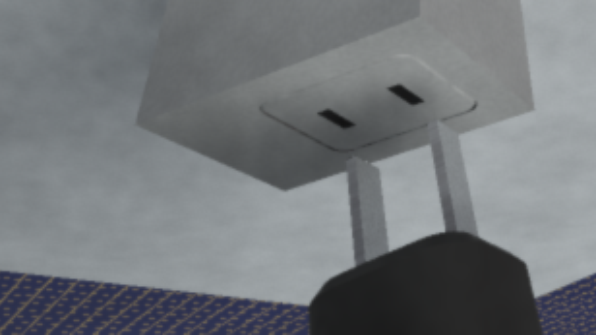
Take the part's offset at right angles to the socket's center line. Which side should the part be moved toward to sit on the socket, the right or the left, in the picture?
left
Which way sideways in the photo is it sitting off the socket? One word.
right
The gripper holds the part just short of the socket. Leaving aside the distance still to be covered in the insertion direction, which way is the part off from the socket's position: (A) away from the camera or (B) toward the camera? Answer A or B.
B
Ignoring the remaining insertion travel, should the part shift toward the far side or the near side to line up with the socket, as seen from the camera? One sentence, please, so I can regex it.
It should shift toward the far side.
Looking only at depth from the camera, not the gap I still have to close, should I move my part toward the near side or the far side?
Toward the far side.
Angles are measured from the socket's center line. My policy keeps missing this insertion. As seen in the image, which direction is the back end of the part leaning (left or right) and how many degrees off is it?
Right, 8 degrees
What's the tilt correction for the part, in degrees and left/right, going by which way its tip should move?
8° right
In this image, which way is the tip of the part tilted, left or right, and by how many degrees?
Left, 8 degrees
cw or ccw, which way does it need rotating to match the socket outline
ccw
